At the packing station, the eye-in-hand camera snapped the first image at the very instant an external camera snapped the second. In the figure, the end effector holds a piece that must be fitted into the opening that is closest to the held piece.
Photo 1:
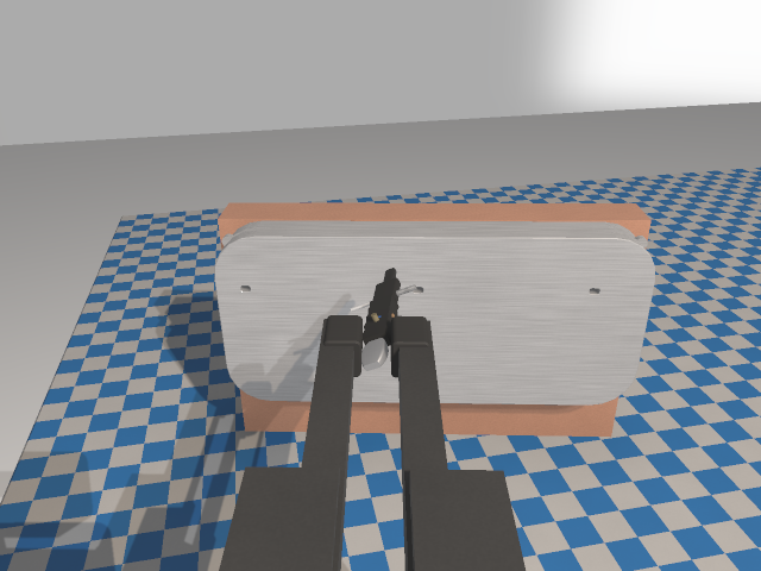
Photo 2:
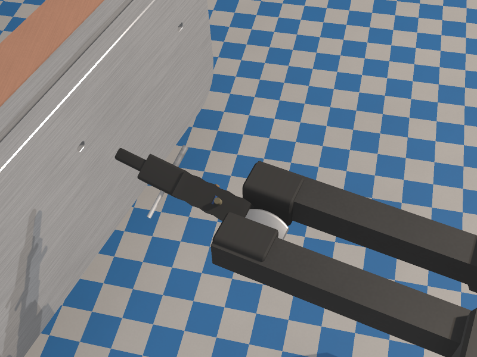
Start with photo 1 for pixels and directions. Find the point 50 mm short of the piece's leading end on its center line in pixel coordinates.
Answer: (375, 350)

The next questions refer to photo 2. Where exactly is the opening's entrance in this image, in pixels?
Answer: (81, 146)

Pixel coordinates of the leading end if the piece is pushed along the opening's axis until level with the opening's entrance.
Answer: (45, 125)

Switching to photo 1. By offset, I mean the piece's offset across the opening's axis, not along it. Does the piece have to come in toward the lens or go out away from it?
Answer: out

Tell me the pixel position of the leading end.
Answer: (391, 271)

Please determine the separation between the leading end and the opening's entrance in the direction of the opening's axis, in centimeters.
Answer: 2.8 cm

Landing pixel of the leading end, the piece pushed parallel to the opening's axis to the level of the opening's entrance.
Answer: (392, 240)

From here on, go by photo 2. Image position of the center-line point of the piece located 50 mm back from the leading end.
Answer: (259, 223)

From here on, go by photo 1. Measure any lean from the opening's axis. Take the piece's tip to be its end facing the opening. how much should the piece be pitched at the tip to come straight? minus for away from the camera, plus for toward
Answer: -2°

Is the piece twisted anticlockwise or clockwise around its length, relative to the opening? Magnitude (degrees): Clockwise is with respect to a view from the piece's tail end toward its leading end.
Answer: Hard to tell from this view: probably between 3 degrees anticlockwise and 34 degrees anticlockwise. I'd look again from closer, or from another side.

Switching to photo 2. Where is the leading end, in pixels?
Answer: (118, 153)

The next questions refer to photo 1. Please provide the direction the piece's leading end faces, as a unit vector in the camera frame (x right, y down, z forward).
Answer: [0.11, -0.48, 0.87]

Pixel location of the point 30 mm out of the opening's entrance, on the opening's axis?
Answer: (419, 327)

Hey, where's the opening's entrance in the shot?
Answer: (418, 290)

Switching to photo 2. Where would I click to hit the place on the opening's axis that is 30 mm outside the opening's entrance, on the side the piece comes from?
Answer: (152, 174)

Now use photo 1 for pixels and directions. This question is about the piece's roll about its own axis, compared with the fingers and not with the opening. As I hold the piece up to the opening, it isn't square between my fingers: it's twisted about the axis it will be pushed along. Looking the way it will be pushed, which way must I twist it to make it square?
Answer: Clockwise

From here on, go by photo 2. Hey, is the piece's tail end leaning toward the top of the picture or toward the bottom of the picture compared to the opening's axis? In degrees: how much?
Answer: Down, 5 degrees

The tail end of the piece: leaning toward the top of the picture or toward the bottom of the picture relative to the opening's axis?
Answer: Down
